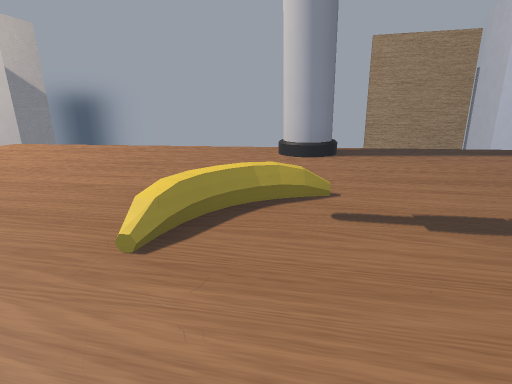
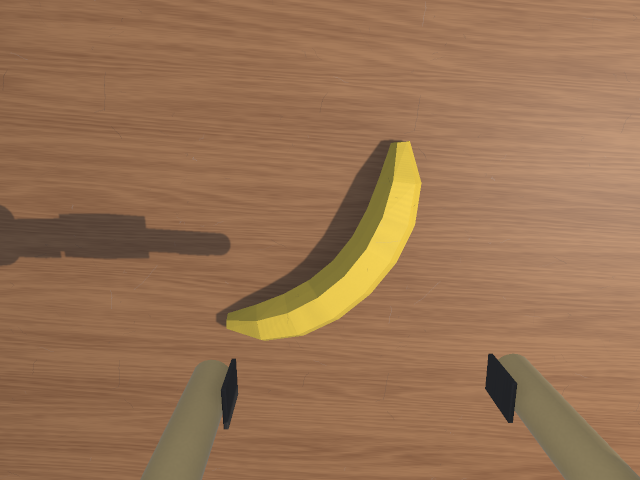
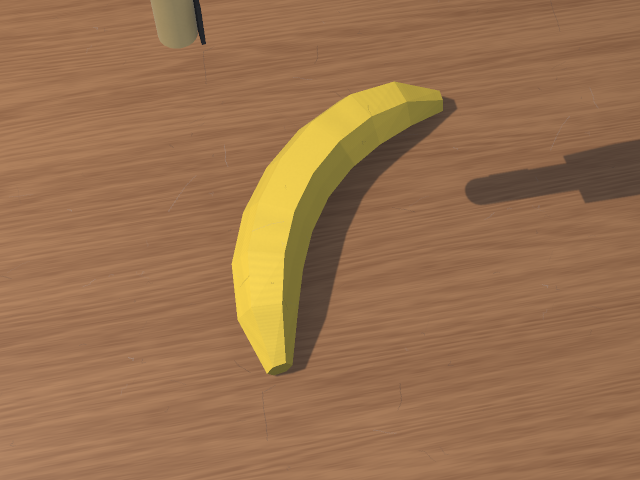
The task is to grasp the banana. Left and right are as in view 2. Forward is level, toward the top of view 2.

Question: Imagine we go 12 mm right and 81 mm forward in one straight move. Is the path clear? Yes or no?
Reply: Yes
